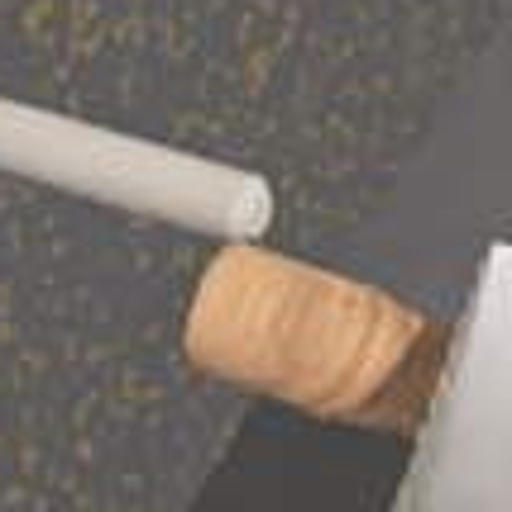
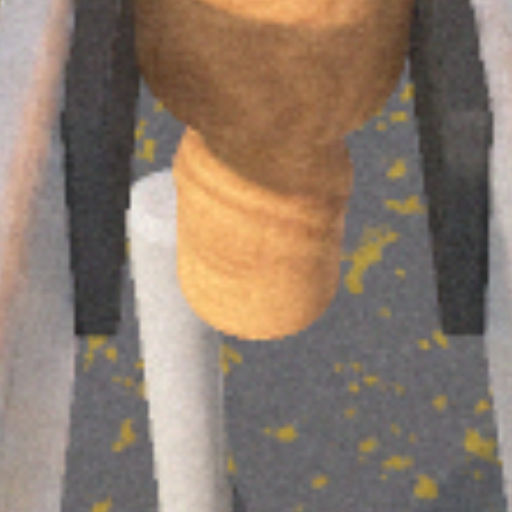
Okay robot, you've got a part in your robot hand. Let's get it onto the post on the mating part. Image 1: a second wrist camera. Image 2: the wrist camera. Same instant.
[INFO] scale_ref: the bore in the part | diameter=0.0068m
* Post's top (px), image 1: (260, 215)
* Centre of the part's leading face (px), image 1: (218, 304)
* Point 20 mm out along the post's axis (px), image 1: (460, 278)
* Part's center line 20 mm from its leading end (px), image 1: (421, 380)
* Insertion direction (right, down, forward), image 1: [-0.91, -0.32, 0.26]
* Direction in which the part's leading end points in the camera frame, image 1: [-0.91, -0.35, 0.22]
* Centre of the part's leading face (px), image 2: (258, 269)
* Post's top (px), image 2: (168, 198)
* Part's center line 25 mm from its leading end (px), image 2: (268, 61)
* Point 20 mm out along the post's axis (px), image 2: (154, 39)
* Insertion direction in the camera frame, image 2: [0.05, 0.66, 0.75]
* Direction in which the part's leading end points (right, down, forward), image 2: [0.01, 0.68, 0.73]
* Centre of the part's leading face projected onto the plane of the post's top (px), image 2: (258, 273)
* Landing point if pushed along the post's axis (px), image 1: (214, 303)

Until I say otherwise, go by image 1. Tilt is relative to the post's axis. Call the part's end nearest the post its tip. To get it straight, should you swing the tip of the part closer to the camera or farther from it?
farther

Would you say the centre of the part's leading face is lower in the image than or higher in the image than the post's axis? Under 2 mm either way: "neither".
Lower

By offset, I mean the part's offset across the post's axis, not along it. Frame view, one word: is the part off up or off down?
down

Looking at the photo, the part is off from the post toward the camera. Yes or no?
Yes

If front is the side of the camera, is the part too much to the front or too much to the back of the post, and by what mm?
Too much to the front, 3 mm.

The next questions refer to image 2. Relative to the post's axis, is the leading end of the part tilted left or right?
Left

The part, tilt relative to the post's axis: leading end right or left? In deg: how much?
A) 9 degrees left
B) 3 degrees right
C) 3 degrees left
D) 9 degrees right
C
